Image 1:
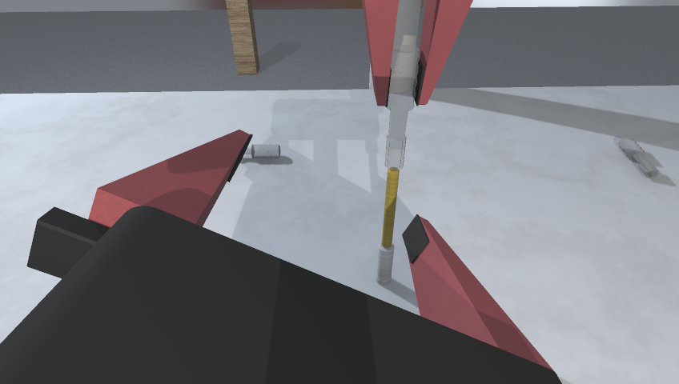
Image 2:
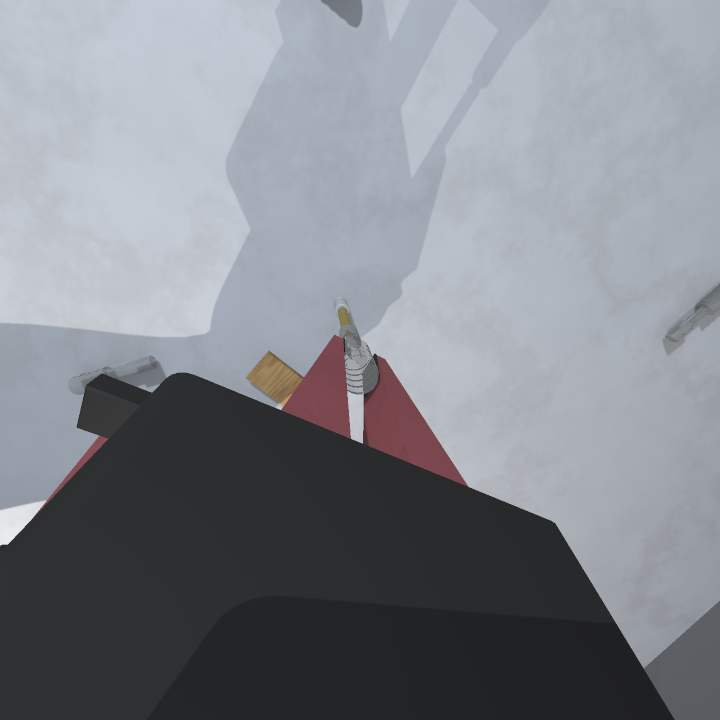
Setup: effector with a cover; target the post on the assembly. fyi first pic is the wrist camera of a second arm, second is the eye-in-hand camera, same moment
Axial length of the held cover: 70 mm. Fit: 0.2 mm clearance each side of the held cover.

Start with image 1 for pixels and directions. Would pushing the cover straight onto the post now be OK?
Yes. It's lined up and straight, so push it straight on.
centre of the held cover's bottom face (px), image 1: (393, 165)
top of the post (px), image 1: (393, 169)
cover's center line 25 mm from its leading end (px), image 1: (397, 128)
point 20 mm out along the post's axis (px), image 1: (396, 140)
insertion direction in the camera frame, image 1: [0.01, 0.81, 0.59]
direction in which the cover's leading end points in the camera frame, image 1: [0.01, 0.81, 0.59]
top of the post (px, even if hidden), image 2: (347, 332)
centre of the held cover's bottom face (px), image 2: (348, 333)
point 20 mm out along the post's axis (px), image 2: (350, 341)
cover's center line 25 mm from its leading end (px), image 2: (351, 345)
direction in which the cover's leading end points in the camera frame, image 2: [-0.10, -0.33, 0.94]
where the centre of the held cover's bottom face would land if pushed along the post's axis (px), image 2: (348, 332)
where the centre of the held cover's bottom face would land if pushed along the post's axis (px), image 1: (393, 169)
